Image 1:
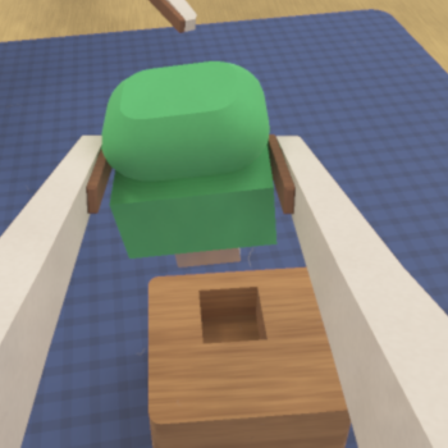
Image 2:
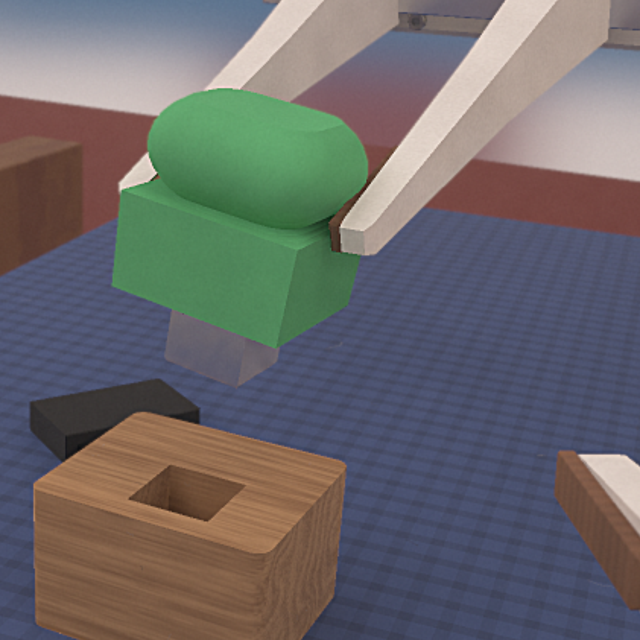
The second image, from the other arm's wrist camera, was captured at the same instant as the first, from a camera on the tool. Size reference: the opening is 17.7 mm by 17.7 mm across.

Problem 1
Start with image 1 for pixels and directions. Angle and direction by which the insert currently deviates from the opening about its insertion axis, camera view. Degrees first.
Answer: 4° clockwise

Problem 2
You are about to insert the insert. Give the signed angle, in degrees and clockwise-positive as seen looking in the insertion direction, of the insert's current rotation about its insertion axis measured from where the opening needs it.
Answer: +4°

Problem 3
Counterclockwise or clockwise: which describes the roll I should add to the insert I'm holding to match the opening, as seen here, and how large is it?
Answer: Counterclockwise, 4°.

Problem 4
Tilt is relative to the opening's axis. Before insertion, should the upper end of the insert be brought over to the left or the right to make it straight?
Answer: right

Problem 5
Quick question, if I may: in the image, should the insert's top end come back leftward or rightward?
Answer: It should come back 7° rightward.

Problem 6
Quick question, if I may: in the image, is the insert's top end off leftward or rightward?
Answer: It is off 7° leftward.

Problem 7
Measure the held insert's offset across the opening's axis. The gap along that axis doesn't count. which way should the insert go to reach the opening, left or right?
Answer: right
